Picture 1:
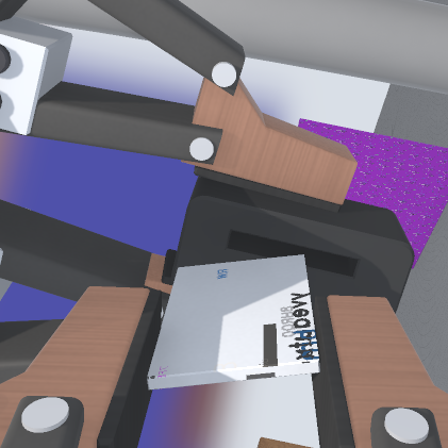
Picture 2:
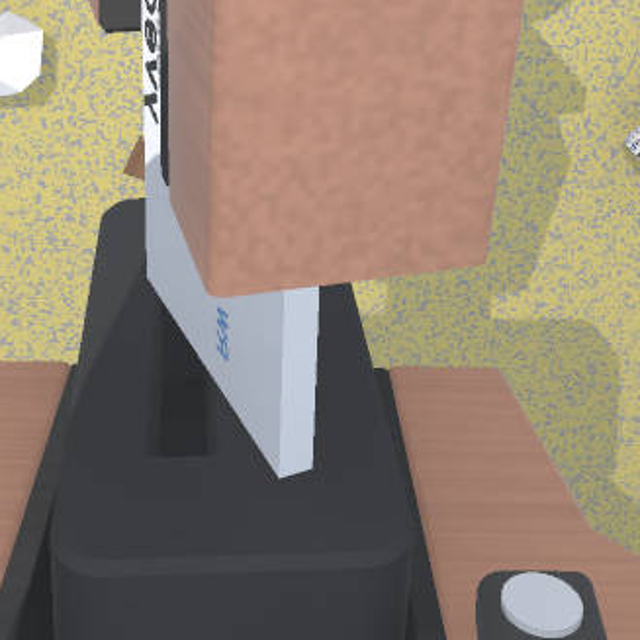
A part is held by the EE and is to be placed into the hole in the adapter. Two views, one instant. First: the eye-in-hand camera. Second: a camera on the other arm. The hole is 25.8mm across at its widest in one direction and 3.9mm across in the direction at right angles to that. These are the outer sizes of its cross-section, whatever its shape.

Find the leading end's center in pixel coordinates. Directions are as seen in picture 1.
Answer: [241, 265]
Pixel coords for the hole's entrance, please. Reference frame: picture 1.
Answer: [292, 254]
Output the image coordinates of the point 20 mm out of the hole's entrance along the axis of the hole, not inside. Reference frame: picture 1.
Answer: [296, 311]
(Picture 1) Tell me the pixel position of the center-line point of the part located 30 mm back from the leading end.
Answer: [234, 366]
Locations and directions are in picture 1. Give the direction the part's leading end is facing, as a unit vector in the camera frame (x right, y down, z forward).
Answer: [-0.02, -0.25, 0.97]
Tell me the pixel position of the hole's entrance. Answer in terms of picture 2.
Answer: [183, 337]
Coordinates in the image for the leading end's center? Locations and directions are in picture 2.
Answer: [218, 362]
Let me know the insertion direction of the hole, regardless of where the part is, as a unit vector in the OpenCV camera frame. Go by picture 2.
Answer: [-0.03, 0.94, 0.33]
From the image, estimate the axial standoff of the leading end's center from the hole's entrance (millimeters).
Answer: 4.5 mm
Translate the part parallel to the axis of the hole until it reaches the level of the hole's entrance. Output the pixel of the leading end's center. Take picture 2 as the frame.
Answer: [217, 418]
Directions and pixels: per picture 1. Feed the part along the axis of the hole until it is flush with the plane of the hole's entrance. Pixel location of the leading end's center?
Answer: [242, 254]
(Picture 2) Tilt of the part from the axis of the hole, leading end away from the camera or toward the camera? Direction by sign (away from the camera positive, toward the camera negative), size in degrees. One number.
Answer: -1
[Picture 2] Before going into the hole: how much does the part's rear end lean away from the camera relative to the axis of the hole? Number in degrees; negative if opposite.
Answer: 1
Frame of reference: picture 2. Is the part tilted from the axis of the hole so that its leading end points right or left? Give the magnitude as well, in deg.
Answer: 0°
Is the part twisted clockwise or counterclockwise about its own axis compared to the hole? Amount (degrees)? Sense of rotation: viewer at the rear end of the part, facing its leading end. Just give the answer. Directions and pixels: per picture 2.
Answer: counterclockwise, 20°
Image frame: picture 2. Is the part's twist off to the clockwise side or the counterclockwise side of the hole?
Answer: counterclockwise
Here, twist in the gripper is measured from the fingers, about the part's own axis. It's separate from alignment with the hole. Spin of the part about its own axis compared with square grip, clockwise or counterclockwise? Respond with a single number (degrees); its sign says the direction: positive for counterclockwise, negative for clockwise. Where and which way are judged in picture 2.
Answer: 9
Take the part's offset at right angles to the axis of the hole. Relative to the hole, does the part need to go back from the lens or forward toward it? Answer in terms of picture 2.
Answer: Back from the lens, 9.6 mm.
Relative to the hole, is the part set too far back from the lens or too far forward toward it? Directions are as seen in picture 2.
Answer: Too far forward toward the lens, 9.6 mm.
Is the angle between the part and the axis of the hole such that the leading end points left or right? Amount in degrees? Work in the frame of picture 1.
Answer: left, 1°
